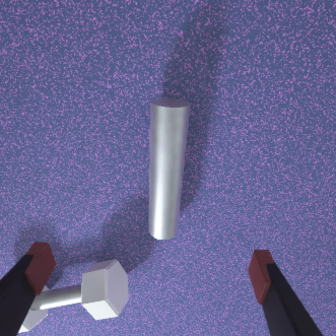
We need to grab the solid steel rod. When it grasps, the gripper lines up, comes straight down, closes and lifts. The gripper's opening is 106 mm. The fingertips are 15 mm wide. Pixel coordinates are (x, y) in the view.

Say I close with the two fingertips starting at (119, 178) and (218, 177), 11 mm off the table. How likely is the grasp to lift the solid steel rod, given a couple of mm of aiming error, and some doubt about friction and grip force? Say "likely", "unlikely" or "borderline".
likely
